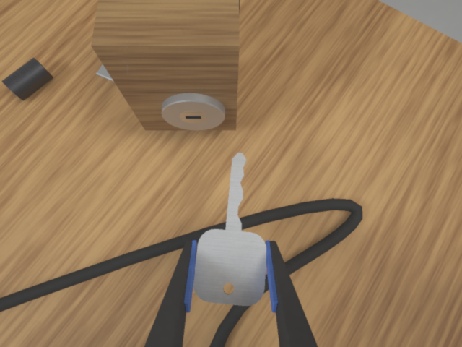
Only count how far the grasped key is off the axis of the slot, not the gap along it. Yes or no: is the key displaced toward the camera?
Yes
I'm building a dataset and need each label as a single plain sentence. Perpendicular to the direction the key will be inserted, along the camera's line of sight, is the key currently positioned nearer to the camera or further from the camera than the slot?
It is positioned nearer to the camera.
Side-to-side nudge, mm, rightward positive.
-20.6 mm
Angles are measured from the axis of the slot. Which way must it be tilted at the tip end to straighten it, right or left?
left
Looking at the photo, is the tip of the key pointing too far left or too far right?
It's pointing too far right.
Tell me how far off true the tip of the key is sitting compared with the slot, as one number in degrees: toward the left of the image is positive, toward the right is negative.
-5°
